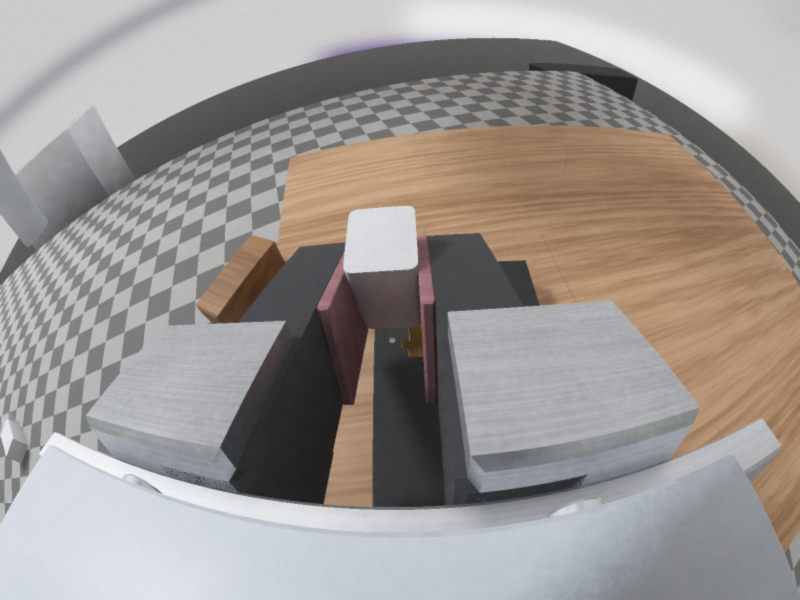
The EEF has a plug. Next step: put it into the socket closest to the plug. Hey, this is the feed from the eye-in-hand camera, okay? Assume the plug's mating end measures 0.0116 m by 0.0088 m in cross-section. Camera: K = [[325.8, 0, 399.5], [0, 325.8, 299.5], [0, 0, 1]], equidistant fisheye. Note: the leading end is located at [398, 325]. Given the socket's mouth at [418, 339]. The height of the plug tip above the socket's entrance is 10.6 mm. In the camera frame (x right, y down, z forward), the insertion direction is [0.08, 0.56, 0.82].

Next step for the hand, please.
Swing the plug's tail end 4° to the far side, pivoting on its leading end. Shift the plug 0.57 cm right. Then guide it straight in.
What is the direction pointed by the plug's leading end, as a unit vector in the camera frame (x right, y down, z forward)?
[0.08, 0.51, 0.86]
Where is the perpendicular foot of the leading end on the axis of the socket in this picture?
[417, 323]
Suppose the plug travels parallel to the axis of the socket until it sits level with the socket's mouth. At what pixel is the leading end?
[401, 341]
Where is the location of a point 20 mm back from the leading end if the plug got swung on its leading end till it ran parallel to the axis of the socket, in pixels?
[391, 284]
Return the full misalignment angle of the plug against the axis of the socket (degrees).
4
